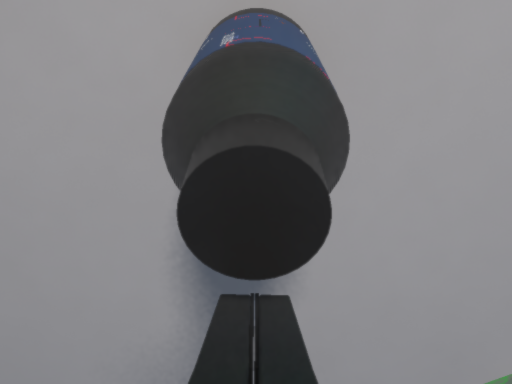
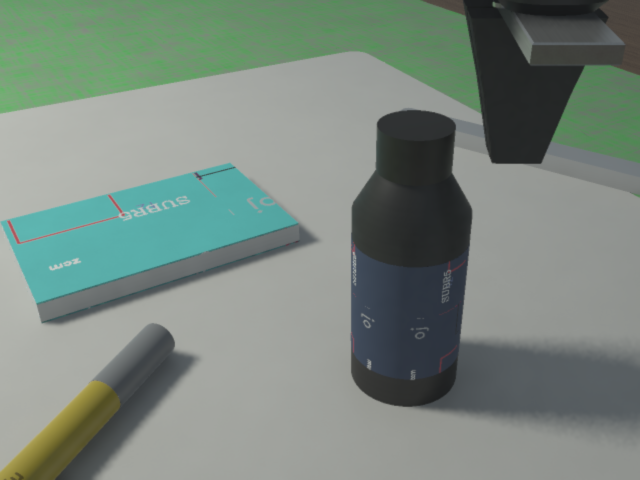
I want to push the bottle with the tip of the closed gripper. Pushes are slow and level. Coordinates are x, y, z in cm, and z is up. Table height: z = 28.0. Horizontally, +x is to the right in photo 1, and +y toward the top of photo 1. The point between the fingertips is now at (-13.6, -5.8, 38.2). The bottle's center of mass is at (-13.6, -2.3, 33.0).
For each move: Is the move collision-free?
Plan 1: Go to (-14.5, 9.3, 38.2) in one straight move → No
